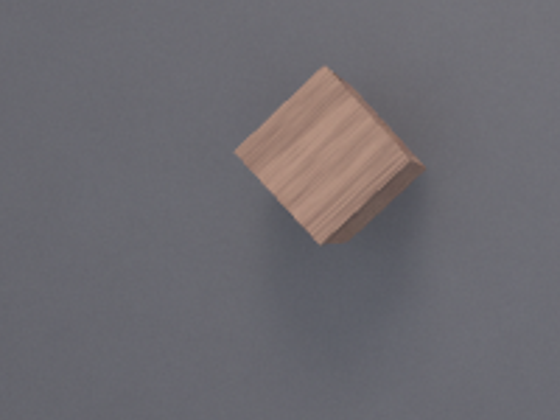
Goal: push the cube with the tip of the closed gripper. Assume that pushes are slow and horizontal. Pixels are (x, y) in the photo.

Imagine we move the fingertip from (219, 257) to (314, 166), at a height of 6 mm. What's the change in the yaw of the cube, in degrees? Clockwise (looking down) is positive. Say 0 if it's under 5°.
19
